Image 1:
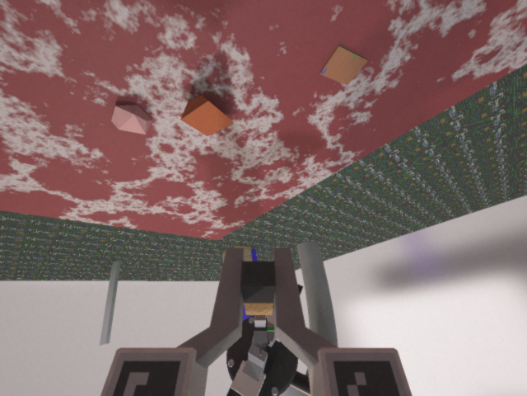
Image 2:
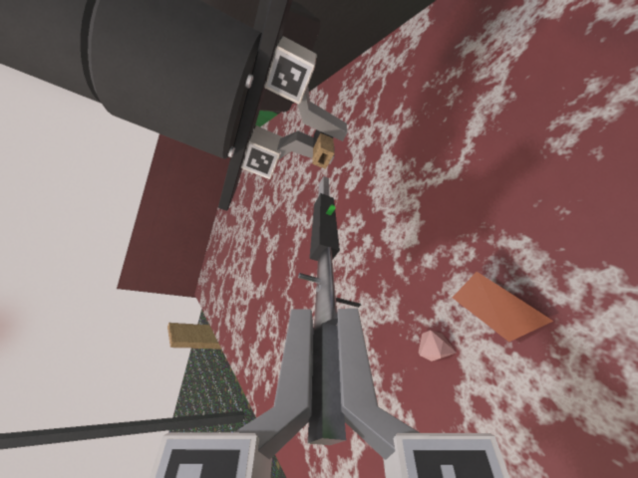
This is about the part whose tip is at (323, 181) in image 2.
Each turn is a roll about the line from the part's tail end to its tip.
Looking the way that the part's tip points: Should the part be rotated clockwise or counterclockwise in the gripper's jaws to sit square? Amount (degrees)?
Counterclockwise, 27°
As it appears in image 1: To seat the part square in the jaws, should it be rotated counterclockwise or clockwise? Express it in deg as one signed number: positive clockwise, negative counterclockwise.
27
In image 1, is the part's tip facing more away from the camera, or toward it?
Toward
